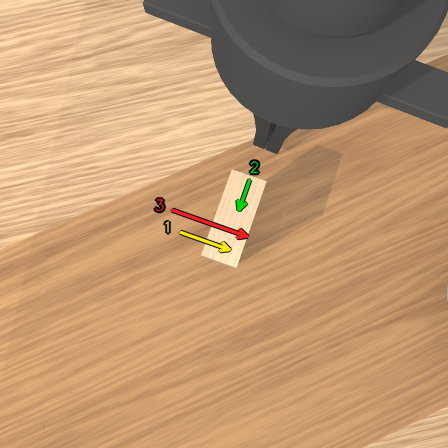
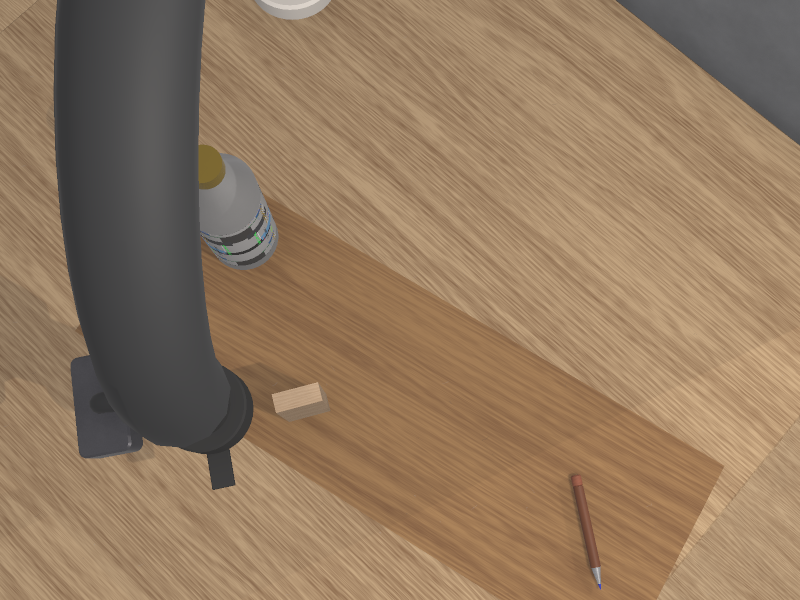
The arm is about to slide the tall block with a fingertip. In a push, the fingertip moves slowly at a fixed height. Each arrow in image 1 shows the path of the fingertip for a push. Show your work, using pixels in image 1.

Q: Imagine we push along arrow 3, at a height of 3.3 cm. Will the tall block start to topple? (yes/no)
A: Center of mass: (231, 228)
Path: (172, 210) to (246, 236)
The push is 3.3 cm up, and the edge of the base is 0.8 cm past the center of mass.
Tipping takes table friction over about 0.2, and most tables have more.
Answer: yes
